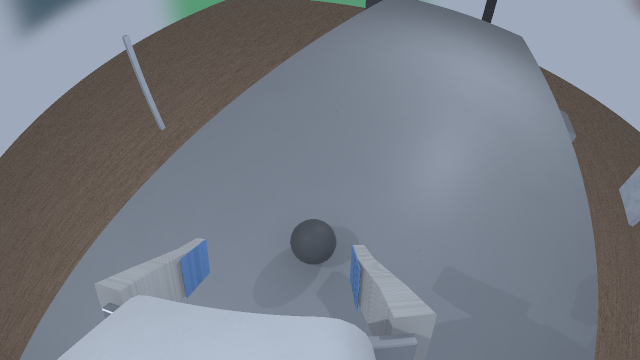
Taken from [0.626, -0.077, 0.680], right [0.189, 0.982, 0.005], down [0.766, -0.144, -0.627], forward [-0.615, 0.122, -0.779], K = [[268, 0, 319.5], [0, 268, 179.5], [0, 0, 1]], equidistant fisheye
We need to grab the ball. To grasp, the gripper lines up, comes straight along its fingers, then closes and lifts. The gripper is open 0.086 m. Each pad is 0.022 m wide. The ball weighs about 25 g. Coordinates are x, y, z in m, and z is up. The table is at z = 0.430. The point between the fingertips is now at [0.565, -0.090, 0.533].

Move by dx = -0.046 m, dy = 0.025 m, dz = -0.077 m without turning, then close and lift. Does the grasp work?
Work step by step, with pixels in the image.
Open fingertips: [263, 239] and [356, 242]
Their height above the table: 0.027 m
Way in: clear.
The fingers overlap it by 0.016 m from their tips.
Width at the pads: 0.041 m
Once gripped, the pads press on it about 15° from head-on.
Weight: about 25 g
Center of mass: [313, 241]
The pads can hold that.
Answer: Yes

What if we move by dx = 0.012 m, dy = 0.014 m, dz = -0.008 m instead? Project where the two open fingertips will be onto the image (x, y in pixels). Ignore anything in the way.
[233, 276] and [376, 280]

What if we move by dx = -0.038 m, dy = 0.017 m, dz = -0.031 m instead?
[244, 225] and [356, 227]

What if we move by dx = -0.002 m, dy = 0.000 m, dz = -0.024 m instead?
[220, 267] and [346, 273]

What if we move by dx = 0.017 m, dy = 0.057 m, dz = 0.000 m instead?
[304, 269] and [445, 265]

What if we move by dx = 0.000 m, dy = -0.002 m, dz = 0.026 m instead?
[188, 237] and [351, 245]

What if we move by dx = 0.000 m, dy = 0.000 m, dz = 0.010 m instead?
[202, 249] and [352, 256]

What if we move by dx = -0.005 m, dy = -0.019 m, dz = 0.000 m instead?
[181, 251] and [316, 260]

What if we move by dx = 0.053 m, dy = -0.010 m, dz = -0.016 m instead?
[205, 345] and [351, 357]
